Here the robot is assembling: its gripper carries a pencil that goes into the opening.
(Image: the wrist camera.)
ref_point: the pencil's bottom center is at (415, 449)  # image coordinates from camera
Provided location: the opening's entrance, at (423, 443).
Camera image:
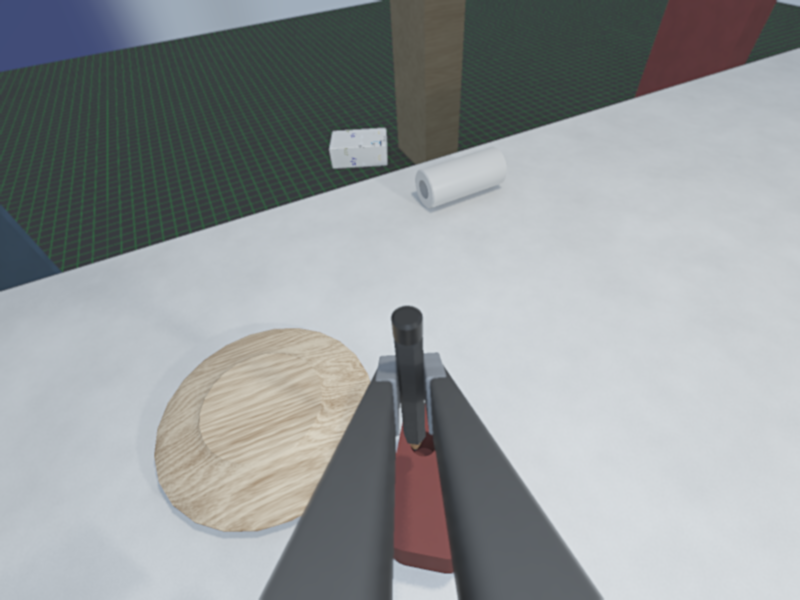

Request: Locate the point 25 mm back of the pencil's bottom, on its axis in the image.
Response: (413, 424)

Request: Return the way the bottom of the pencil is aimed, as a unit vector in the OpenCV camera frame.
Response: [0.05, 0.67, 0.74]

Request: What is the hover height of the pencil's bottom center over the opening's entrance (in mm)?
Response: 10 mm

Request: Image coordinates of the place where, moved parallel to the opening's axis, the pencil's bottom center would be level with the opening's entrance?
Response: (415, 458)

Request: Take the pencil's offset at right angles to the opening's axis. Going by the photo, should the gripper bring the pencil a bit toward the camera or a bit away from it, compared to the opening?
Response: A bit away from the camera, 7 mm.

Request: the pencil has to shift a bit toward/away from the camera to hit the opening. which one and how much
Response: away, 7 mm

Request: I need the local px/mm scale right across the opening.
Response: 2.1
